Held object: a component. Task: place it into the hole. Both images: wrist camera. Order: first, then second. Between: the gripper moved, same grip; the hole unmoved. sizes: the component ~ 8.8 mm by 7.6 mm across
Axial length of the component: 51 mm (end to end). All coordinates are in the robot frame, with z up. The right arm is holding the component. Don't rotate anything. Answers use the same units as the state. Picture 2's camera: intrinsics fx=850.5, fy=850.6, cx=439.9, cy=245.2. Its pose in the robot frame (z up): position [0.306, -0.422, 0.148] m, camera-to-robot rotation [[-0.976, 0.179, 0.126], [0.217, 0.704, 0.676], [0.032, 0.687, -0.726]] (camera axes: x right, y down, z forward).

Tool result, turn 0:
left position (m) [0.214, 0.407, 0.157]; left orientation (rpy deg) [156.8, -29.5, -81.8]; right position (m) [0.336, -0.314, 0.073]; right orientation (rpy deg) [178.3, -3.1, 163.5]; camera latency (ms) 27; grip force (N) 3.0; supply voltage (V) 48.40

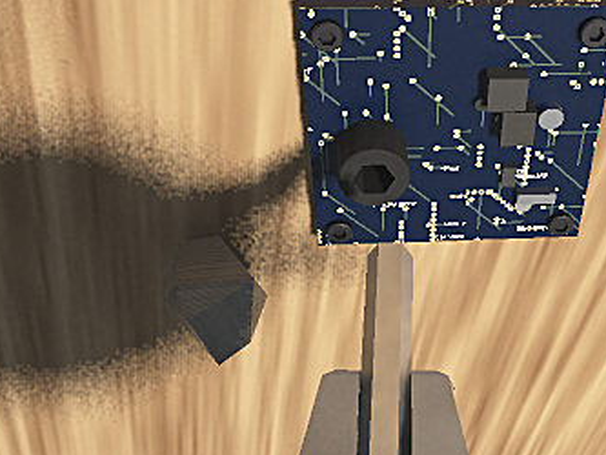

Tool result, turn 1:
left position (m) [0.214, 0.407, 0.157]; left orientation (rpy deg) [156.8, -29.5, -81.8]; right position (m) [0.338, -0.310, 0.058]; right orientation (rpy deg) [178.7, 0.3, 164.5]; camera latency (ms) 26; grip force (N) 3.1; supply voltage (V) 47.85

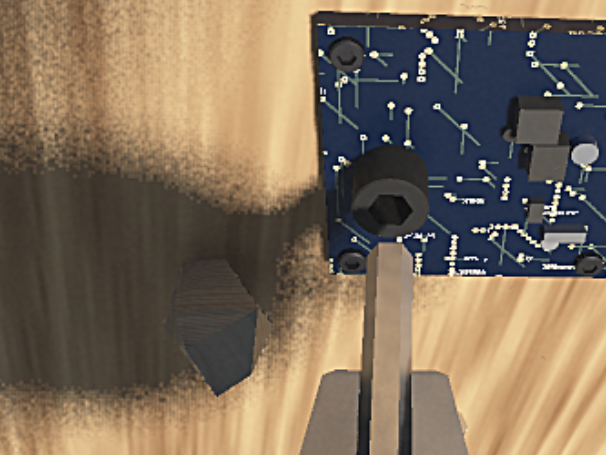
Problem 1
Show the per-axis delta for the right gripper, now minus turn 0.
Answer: [0.002, 0.004, -0.015]
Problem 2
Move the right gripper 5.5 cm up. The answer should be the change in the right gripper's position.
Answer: [0.000, 0.000, 0.055]
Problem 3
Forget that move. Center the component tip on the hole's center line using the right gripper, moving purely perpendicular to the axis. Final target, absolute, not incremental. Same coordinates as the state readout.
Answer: [0.338, -0.310, 0.058]
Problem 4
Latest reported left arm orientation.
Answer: [156.8, -29.5, -81.8]
